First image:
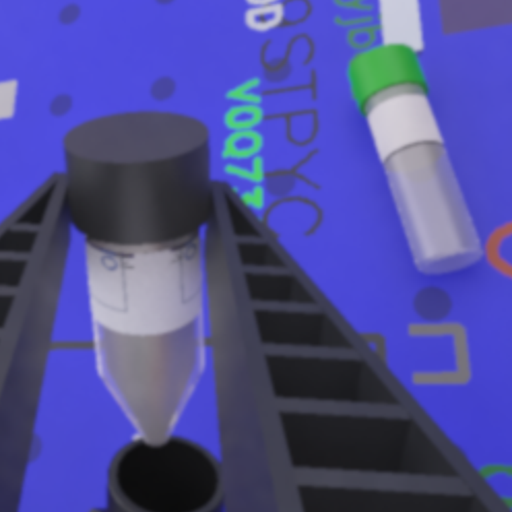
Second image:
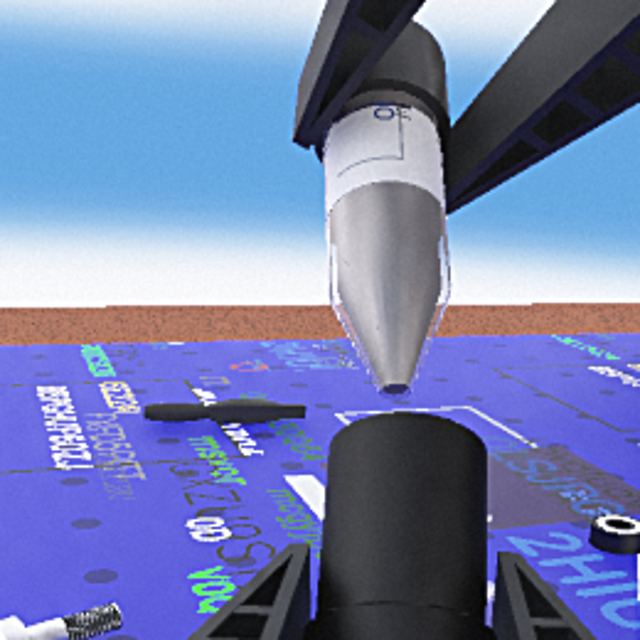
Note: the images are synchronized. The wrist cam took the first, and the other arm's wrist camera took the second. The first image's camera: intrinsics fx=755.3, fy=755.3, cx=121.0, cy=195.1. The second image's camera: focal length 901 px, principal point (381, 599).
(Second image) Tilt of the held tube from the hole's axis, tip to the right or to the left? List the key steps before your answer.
Tip at (395, 391)
50 mm back along its center line: (381, 143)
If it were straight, that would be at (407, 157)
The difference has a component of 25.5 px to the left
At about 5.57 px/mm, that's 25.5 / 5.57 = 4.6 mm
Its back end leans asin(4.6 / 50) = 5° that way, so its tip points to the right
=> Right
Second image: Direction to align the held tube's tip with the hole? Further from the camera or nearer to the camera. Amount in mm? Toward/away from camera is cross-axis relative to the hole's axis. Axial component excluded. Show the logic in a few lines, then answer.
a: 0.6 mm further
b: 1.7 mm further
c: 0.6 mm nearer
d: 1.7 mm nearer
The second image: tip at (395, 391), hole at (407, 454)
The first image: tip at (155, 436), hole at (167, 475)
Let g be the gap along the axis, d the offset away from the second image's camera, and s the offset to the right in the second image
s ≈ -2.5 mm
In the second image it looks 9.8 mm out along the axis: 0.86 g - 0.5 d = 9.8
In the first image it looks 7.2 mm out along the axis: 0.71 g + 0.62 d - 0.34 s = 7.2
Solving: g = 10.4 mm, d = -1.7 mm
=> b
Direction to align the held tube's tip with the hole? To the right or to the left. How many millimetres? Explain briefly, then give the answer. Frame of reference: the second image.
Tip at (395, 391), hole at (407, 454)
Gap along the axis ≈ 10.4 mm
Pushed straight in, it lands at (392, 448)
Its miss has a component of 15.7 px to the left
Scale that way ≈ 6.33 px/mm
Offset = 15.7 / 6.33 = 2.5 mm
=> Right, 2.5 mm
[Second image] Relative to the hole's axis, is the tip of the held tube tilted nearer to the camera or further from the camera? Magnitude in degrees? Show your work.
Tip at (395, 391)
50 mm back along its center line: (381, 143)
If it were straight, that would be at (407, 157)
The difference has a component of 13.9 px nearer to the camera
At about 4.59 px/mm, that's 13.9 / 4.59 = 3.0 mm
Its back end leans asin(3.0 / 50) = 3° that way, so its tip points further from the camera
=> Further, 3°
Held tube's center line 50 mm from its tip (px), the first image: (141, 218)
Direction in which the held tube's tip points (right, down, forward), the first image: [0.07, 0.91, 0.42]
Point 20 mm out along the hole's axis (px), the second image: (412, 349)
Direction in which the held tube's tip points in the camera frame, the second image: [0.04, 0.95, -0.30]
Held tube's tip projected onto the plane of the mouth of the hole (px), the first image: (153, 474)
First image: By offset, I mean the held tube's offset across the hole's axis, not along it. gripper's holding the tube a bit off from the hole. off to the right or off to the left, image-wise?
to the left
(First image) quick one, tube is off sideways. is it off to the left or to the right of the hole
to the left
